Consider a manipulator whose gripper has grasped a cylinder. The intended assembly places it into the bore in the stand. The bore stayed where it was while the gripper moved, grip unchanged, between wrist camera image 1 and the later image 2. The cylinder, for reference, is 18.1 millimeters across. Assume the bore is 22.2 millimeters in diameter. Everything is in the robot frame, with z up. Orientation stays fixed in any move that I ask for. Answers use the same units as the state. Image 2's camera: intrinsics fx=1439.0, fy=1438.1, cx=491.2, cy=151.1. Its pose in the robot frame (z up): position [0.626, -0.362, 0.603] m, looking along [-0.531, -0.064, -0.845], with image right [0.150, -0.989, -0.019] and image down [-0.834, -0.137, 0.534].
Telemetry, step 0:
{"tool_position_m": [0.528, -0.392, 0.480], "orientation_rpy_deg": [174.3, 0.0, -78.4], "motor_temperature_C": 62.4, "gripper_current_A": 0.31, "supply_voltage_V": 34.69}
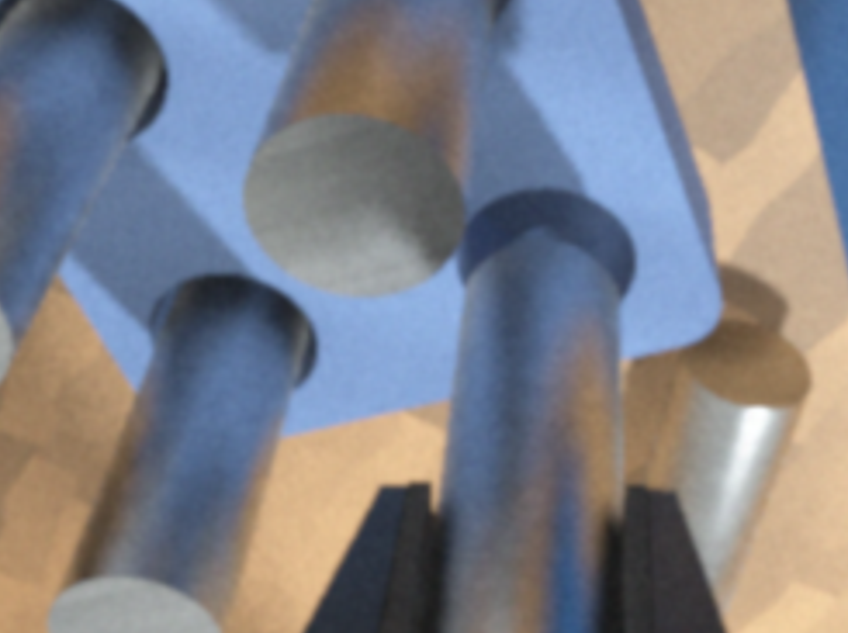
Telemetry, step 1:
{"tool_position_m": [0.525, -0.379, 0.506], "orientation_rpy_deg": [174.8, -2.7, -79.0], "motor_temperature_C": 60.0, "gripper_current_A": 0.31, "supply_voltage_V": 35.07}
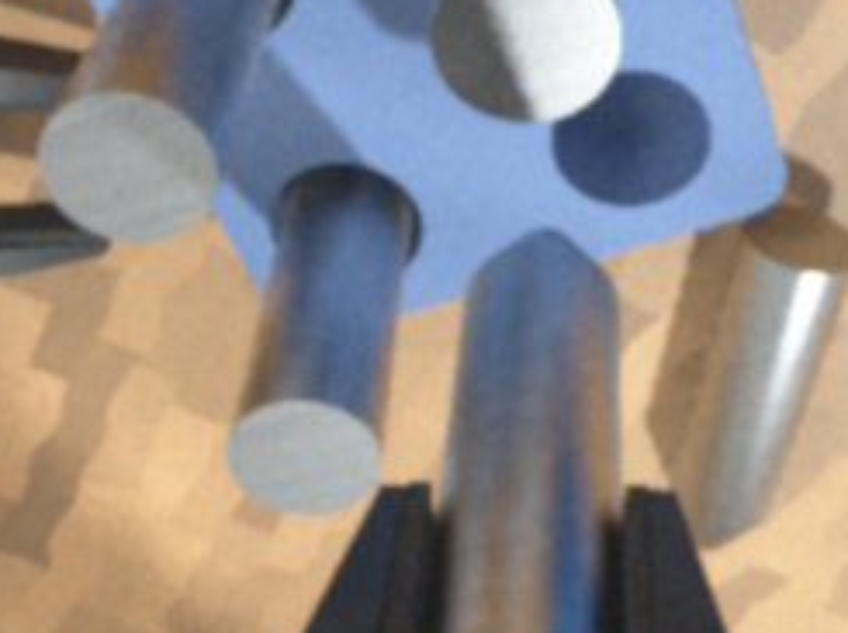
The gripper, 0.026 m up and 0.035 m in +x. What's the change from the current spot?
[0.035, 0.000, 0.026]
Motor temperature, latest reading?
60.0 C
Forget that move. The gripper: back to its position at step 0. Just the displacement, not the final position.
[0.003, -0.013, -0.026]
